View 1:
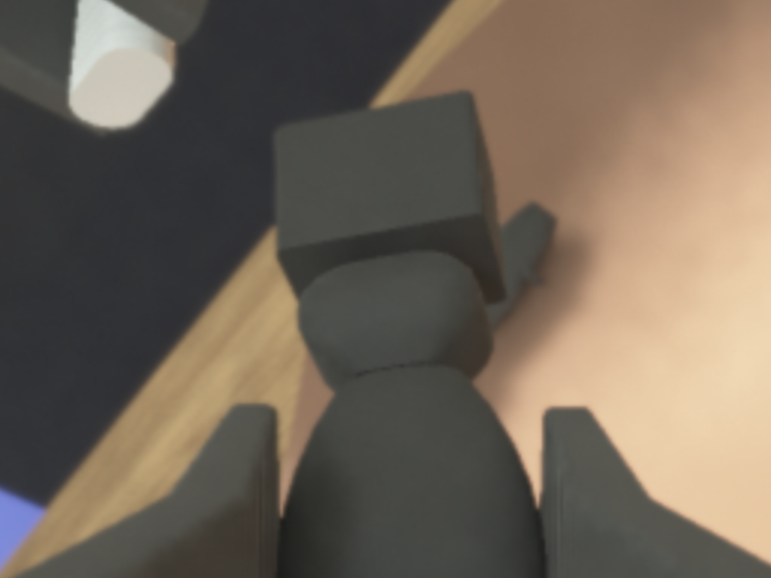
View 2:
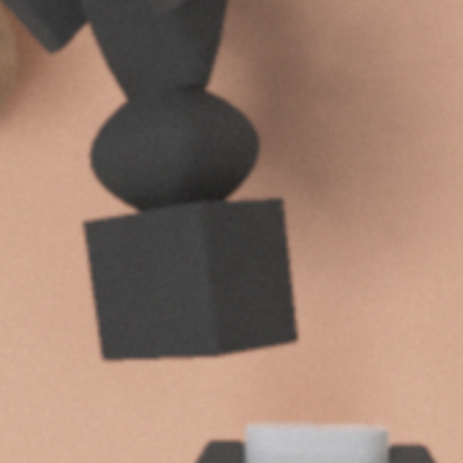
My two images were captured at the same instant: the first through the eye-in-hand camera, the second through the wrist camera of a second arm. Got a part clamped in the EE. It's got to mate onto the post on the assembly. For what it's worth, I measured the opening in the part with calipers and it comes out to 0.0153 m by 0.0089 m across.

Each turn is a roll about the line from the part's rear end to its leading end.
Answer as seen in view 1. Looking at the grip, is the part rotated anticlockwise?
Yes
